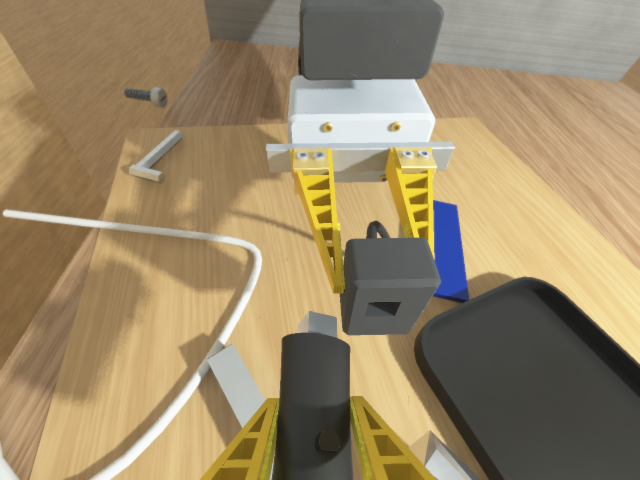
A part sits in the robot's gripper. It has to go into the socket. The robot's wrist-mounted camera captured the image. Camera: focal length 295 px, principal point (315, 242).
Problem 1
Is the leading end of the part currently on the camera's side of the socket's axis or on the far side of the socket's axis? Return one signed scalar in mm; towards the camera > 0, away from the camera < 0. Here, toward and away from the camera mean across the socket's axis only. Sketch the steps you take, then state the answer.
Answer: Leading end at (317, 320), socket at (382, 309)
Gap along the axis ≈ 1.9 mm
Pushed straight in, it lands at (316, 314)
Its miss has a component of 0.5 px away from the camera
Scale that way ≈ 1.28 px/mm
Offset = 0.5 / 1.28 = 0.4 mm
Answer: -0.4
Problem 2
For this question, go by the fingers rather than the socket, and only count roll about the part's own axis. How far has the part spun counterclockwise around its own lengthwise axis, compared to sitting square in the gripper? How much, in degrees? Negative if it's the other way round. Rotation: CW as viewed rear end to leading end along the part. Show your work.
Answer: Across its leading end, its midline runs from (304, 317) to (329, 322)
Square in the fingers, that would run from (303, 319) to (330, 320)
So it's rolled about 24° clockwise
Answer: -24
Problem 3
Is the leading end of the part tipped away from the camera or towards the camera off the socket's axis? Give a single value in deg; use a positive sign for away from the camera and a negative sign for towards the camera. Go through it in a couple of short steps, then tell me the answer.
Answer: If it were straight, the part would be seen about 66° from end-on
It's seen about 62° from end-on
Its rear end leans 66 - 62 = 4° towards the camera, so its leading end points away from the camera
Answer: +4
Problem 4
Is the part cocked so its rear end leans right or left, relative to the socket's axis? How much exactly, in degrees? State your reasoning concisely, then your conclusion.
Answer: Leading end at (317, 320)
30 mm back along its center line: (314, 419)
If it were straight, that would be at (319, 420)
The difference has a component of 3.6 px left
At about 3.56 px/mm, that's 3.6 / 3.56 = 1.0 mm
Its rear end leans asin(1.0 / 30) = 2° that way, so its leading end points right
Answer: left, 2 degrees
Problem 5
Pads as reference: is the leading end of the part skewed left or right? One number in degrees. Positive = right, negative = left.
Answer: +2
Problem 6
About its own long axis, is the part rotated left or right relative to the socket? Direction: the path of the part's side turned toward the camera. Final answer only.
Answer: right
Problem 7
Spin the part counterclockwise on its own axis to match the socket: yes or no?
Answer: yes
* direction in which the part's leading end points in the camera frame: [0.02, -0.74, 0.67]
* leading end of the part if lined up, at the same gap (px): (383, 314)
